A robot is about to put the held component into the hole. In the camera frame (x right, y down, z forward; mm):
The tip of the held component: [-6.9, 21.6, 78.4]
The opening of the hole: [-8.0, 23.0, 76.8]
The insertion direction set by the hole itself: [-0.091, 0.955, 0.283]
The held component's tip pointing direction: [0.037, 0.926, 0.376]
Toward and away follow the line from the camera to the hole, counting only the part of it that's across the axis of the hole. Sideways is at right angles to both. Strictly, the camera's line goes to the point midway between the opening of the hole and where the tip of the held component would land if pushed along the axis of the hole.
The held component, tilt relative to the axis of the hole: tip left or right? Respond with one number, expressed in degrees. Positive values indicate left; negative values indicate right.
-8
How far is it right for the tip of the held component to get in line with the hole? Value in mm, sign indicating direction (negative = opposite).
-1.1
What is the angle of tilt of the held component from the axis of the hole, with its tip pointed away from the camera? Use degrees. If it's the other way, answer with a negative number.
+5
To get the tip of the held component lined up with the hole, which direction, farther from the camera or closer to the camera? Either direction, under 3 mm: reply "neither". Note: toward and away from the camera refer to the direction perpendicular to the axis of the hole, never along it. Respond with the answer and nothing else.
neither
